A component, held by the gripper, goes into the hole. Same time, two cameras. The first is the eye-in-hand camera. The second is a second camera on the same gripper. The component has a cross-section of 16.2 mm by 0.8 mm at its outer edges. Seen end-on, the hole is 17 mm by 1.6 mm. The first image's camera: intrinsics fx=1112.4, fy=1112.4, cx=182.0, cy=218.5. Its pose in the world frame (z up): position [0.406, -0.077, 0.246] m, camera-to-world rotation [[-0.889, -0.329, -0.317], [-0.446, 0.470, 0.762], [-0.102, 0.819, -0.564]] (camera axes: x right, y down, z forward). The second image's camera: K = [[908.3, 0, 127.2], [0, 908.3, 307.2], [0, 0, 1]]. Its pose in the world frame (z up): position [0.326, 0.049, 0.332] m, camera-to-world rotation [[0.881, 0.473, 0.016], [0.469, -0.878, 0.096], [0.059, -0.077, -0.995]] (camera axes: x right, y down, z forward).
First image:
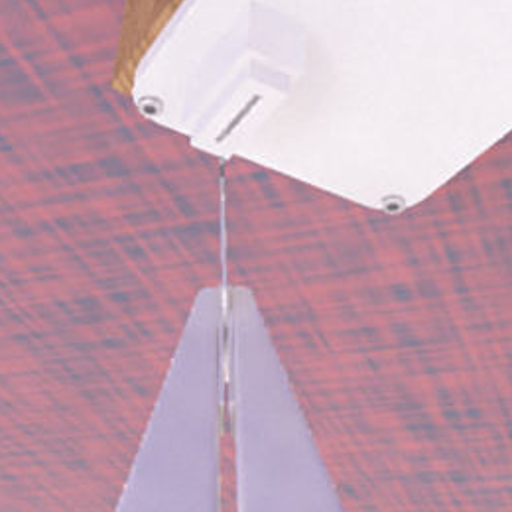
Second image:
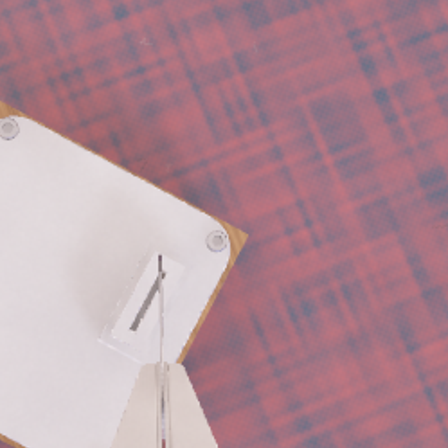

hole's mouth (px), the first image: (237, 120)
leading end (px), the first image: (222, 195)
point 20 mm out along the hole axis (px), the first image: (229, 203)
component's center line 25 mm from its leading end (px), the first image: (224, 256)
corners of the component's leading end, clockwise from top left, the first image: (219, 155), (223, 155), (226, 233), (221, 233)
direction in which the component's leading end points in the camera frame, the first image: [0.02, -0.43, 0.90]
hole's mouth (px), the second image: (148, 300)
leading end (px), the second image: (160, 286)
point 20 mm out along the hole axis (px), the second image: (155, 293)
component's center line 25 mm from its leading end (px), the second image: (161, 336)
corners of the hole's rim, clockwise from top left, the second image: (161, 269), (166, 272), (135, 332), (129, 329)
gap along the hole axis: 17.0 mm
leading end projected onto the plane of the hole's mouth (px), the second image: (154, 293)
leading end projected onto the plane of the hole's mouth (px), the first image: (229, 126)

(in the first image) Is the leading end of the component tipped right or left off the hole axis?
left

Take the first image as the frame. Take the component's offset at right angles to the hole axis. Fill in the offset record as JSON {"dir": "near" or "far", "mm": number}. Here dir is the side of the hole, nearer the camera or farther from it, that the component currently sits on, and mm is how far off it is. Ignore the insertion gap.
{"dir": "far", "mm": 1.9}

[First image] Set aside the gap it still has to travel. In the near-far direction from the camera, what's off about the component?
It's too far from the camera.

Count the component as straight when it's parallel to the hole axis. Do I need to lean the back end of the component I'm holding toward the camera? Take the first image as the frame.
No.

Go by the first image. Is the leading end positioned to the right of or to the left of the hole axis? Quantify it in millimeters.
left, 1.4 mm

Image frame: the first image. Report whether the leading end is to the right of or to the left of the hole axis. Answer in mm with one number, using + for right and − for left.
-1.4

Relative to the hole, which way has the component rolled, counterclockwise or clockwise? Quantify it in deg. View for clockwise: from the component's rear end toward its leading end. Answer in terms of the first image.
counterclockwise, 31 deg
